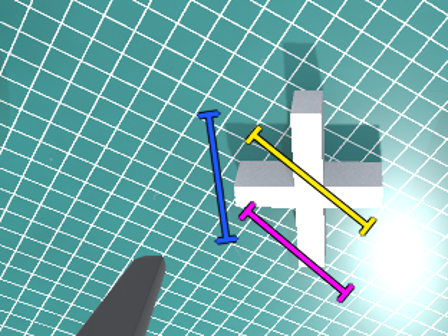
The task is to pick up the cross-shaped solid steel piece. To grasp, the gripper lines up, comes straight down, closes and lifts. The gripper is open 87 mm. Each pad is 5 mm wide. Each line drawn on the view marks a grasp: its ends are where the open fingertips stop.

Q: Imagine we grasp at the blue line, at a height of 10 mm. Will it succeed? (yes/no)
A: no
